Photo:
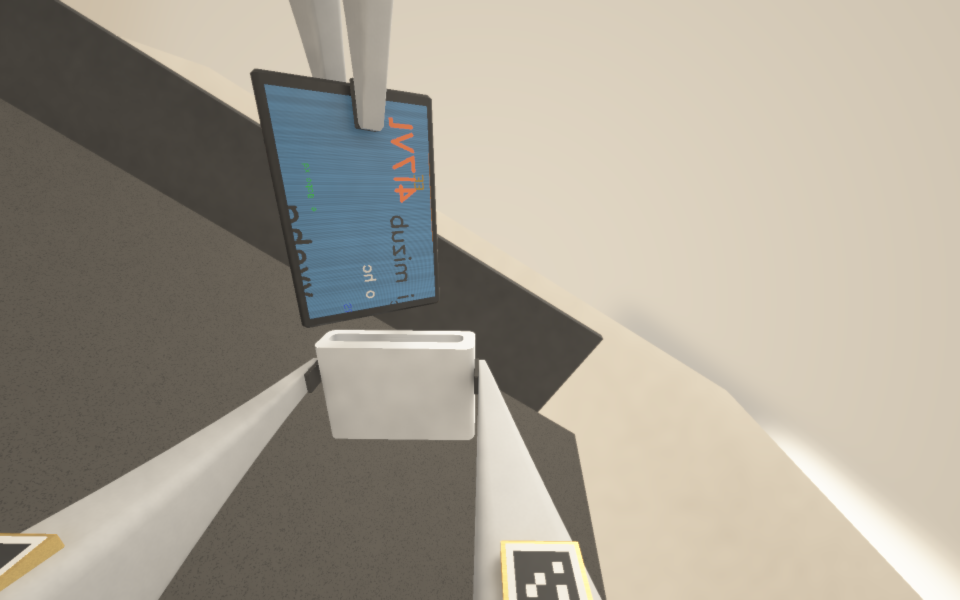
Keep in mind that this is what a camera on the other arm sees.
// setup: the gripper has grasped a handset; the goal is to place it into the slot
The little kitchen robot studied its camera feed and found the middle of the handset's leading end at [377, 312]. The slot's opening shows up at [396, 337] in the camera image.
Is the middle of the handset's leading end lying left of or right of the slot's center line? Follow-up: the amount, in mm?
left, 8 mm
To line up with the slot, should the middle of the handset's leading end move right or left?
right
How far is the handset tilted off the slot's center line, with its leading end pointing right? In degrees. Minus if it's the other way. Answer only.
0
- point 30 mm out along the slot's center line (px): [391, 284]
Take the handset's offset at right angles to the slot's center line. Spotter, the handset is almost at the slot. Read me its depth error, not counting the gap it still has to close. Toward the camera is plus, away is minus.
-5 mm
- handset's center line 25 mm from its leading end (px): [372, 267]
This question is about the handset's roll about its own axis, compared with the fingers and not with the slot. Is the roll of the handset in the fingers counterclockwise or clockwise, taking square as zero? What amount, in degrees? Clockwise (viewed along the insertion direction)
clockwise, 26°
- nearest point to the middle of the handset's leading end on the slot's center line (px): [394, 315]
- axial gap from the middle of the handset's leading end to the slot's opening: 13 mm
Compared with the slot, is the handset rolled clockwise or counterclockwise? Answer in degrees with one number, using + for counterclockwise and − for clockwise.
32
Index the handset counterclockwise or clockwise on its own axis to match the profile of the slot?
clockwise
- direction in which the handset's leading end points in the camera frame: [-0.01, 0.94, 0.35]
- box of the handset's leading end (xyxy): [306, 300, 437, 328]
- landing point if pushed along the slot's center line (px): [380, 335]
